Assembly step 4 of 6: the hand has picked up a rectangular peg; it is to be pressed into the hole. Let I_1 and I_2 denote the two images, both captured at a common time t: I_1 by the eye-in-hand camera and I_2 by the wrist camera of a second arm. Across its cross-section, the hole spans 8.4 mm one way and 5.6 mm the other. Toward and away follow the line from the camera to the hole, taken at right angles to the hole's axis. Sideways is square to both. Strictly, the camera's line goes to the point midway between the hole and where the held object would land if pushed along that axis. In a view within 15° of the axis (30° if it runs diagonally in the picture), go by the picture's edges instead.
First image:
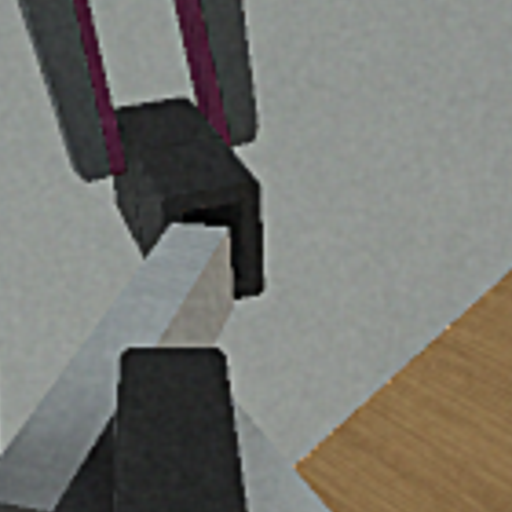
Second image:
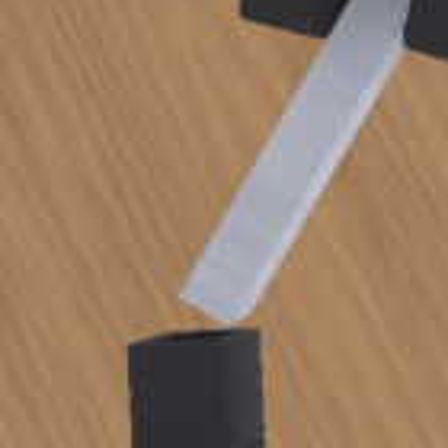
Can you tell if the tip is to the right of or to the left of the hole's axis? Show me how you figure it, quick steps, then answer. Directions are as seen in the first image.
Tip at [202, 265], hole at [214, 247]
Gap along the axis ≈ 2.9 mm
Pushed straight in, it lands at [193, 251]
Its miss has a component of 19.3 px left
Scale that way ≈ 10.62 px/mm
Offset = 19.3 / 10.62 = 1.8 mm
So: left
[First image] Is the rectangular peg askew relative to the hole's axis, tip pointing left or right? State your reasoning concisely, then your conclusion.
Tip at [202, 265]
30 mm back along its center line: [72, 474]
If it were straight, that would be at [335, 481]
The difference has a component of 219.8 px left
At about 14.97 px/mm, that's 219.8 / 14.97 = 14.7 mm
Its rear end leans asin(14.7 / 30) = 29° that way, so its tip points right
So: right
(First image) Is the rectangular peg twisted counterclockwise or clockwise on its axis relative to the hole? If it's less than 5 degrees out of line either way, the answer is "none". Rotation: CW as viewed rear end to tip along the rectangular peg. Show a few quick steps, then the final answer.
Across its tip, its midline runs from [175, 263] to [231, 268]
Matched to the hole, that would run from [175, 262] to [231, 268]
So it's rolled about 1° counterclockwise
So: none
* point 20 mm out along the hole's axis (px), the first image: [292, 366]
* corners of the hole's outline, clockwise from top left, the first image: [183, 213], [241, 202], [244, 280], [188, 291]
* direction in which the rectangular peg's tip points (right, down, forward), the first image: [0.34, -0.37, 0.86]
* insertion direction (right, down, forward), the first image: [-0.24, -0.38, 0.89]
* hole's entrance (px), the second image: [196, 336]
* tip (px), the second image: [215, 305]
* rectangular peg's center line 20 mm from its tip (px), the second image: [319, 126]
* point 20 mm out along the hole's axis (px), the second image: [185, 128]
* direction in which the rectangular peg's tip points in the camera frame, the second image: [-0.51, 0.86, 0.07]
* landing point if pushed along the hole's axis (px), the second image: [216, 335]
